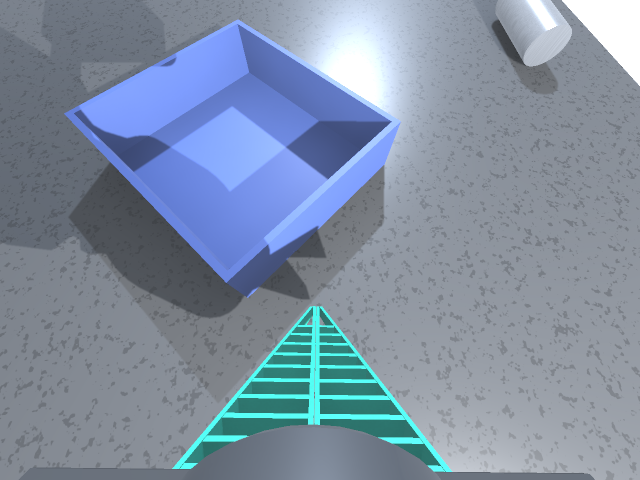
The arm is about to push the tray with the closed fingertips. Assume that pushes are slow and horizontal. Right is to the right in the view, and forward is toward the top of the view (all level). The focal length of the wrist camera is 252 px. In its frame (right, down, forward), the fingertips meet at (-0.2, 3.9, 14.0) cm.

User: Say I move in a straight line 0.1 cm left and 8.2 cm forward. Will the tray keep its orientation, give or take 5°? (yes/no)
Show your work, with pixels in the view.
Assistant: The push goes from (316, 310) to (315, 186).
In the view, it goes mostly up.
The center of mass is at (245, 149).
The push's line passes right of the center of mass.
Pushing up, right of the center of mass, turns it counterclockwise.
Answer: no
